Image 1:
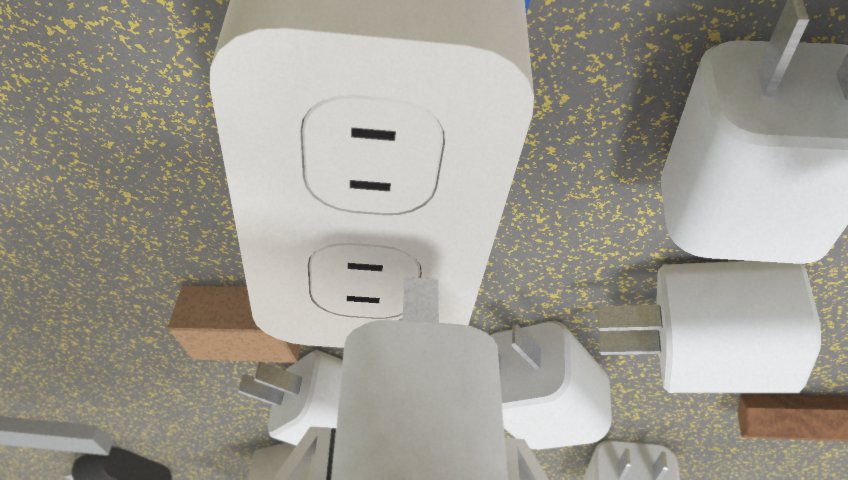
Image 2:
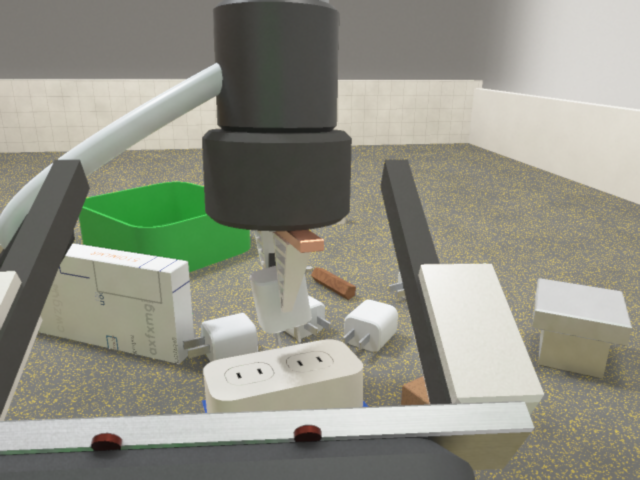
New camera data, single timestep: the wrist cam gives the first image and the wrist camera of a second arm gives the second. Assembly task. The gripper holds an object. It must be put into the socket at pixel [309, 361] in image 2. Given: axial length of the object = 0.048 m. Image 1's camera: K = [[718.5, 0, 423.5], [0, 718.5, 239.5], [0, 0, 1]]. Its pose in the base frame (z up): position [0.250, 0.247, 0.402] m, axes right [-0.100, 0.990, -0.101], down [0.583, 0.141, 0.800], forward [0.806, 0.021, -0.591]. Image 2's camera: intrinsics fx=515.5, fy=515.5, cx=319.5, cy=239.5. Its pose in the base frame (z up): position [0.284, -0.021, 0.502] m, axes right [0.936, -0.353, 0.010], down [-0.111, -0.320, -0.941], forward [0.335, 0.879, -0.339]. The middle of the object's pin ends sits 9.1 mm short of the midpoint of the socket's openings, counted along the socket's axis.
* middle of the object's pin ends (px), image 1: (417, 300)
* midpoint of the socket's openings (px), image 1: (364, 283)
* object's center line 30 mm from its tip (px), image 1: (415, 445)
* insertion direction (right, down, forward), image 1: [0.02, -0.81, 0.59]
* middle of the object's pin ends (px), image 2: (289, 343)
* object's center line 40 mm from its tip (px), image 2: (278, 285)
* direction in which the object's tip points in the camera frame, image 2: [0.14, 0.94, 0.30]
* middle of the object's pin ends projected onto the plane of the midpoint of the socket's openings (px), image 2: (289, 356)
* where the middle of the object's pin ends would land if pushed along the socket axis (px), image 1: (418, 261)

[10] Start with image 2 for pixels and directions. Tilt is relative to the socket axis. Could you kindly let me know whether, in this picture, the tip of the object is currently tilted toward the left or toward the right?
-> The tip is tilted toward the right.

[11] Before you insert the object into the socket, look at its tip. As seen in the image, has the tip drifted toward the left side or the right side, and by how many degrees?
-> The right side, 7 degrees

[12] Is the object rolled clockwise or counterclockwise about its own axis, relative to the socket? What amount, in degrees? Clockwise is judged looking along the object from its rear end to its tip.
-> 0 degrees

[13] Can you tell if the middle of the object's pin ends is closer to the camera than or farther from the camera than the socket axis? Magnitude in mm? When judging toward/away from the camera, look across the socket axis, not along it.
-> farther, 7.1 mm

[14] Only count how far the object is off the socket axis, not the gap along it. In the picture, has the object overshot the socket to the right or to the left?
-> It has overshot to the left.

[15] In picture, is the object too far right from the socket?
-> No

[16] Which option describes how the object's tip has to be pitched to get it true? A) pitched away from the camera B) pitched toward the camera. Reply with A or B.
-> B

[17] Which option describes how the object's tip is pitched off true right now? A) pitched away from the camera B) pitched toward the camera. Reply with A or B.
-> A

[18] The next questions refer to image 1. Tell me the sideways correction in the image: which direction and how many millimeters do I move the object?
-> Left, 10.9 mm

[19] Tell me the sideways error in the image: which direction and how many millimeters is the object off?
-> Right, 10.9 mm
